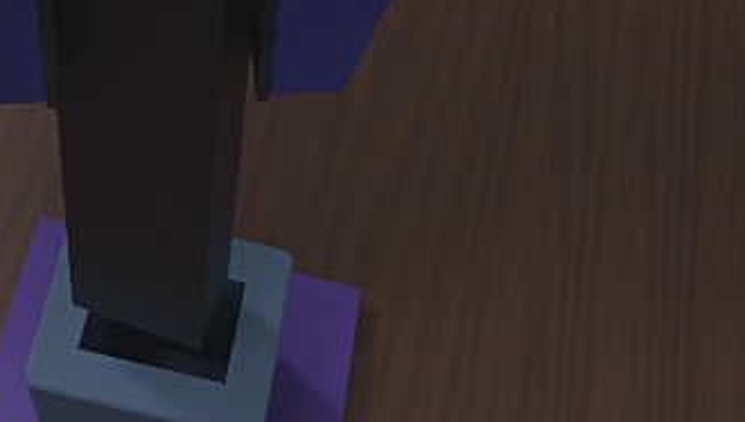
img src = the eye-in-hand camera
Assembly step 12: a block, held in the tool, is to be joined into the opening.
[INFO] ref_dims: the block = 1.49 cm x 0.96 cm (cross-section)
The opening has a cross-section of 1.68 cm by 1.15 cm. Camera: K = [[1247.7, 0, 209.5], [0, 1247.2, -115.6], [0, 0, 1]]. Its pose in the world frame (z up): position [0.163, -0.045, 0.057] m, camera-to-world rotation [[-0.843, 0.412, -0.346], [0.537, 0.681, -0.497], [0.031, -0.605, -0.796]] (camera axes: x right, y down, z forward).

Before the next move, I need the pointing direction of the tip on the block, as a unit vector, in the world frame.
[0.09, 0.12, -0.99]
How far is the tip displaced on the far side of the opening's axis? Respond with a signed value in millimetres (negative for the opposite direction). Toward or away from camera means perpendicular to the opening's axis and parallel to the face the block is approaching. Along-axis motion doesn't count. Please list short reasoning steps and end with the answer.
Tip at (151, 289), opening at (163, 315)
Gap along the axis ≈ 4.2 mm
Pushed straight in, it lands at (151, 302)
Its miss has a component of 13.1 px farther from the camera
Scale that way ≈ 8.8 px/mm
Offset = 13.1 / 8.8 = 1.5 mm
=> 1.5
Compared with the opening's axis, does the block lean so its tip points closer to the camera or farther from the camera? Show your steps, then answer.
If it were straight, the block would be seen about 19° from end-on
It's seen about 28° from end-on
Its rear end leans 28 - 19 = 9° farther from the camera, so its tip points closer to the camera
=> Closer
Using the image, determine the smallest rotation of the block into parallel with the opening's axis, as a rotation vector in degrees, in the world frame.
[-7, 5, 0]
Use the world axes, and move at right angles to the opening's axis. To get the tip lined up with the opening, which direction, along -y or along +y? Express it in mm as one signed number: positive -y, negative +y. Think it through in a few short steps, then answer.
Move right ≈ 1.3 mm, along [-0.86, 0.51, 0.00]
Move farther from the camera ≈ -1.5 mm, along [-0.51, -0.86, 0.00]
y: 1.3 × 0.51 + -1.5 × -0.86 = 2.0 mm
=> -2.0
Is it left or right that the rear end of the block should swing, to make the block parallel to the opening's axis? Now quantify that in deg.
Left, 1°
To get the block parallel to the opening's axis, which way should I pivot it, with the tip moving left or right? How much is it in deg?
Right, 1°
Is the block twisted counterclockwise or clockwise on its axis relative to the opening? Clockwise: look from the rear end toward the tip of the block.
Clockwise
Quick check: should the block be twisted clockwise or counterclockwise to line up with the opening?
counterclockwise
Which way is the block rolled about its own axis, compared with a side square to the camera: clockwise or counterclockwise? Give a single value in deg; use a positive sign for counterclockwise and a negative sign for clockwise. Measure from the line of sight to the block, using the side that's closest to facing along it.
-20
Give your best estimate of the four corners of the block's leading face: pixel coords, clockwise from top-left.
(106, 232), (228, 273), (200, 351), (72, 305)
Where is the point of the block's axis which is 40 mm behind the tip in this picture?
(154, 69)
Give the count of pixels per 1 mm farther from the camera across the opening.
8.9
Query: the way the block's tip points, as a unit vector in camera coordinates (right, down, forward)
[-0.04, 0.72, 0.70]
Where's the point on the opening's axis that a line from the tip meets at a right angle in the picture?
(163, 302)
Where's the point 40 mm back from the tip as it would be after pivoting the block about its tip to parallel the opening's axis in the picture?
(148, 128)
